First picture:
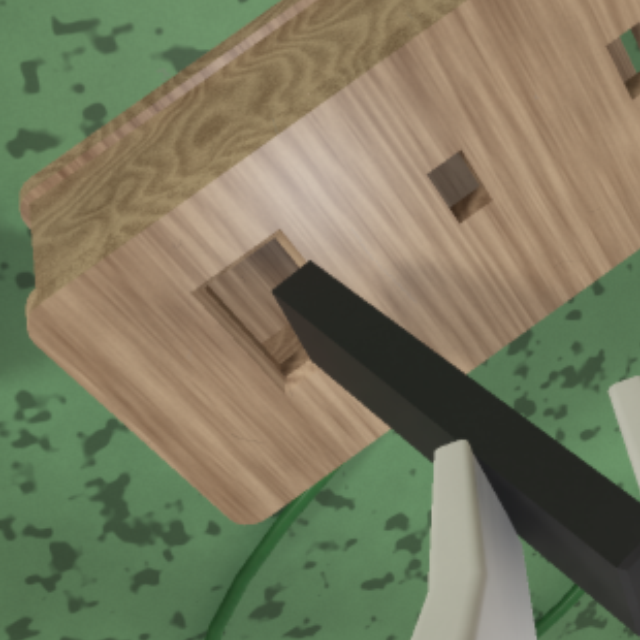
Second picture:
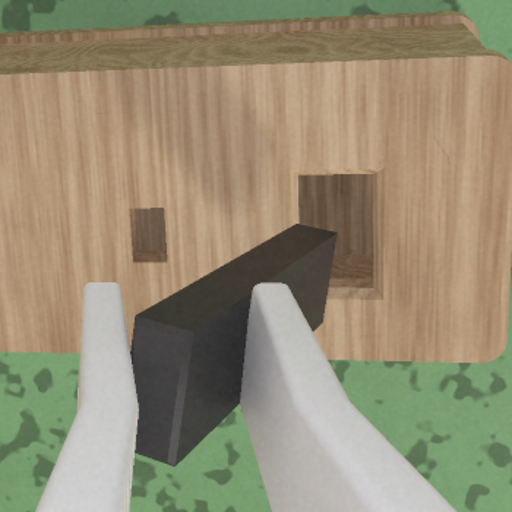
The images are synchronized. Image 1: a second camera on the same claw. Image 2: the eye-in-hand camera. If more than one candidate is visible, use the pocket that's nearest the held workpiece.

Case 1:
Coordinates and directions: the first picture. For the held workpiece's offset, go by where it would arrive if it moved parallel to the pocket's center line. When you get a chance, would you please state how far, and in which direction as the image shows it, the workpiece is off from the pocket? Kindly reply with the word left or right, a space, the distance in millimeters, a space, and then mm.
right 4.4 mm

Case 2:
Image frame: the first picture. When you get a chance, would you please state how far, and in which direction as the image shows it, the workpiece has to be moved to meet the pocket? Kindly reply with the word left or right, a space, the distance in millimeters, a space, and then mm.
left 4.4 mm

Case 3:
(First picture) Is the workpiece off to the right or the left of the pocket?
It's off to the right.

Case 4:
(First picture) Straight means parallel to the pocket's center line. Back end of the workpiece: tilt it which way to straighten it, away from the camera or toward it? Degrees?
Toward the camera, 8°

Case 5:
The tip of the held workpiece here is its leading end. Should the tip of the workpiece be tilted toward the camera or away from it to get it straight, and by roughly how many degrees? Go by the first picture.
Away from the camera, 8°

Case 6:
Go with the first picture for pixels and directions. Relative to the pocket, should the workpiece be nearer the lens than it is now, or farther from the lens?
Farther

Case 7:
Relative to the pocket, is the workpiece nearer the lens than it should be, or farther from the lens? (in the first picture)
Nearer

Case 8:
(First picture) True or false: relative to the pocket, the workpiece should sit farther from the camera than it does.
True

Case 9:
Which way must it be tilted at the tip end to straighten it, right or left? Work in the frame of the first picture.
right

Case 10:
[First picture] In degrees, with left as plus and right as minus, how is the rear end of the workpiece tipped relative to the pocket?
-18°

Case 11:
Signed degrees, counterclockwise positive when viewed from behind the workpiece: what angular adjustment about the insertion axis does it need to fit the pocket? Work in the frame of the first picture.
+8

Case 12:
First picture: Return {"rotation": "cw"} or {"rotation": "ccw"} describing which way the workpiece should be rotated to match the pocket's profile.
{"rotation": "ccw"}
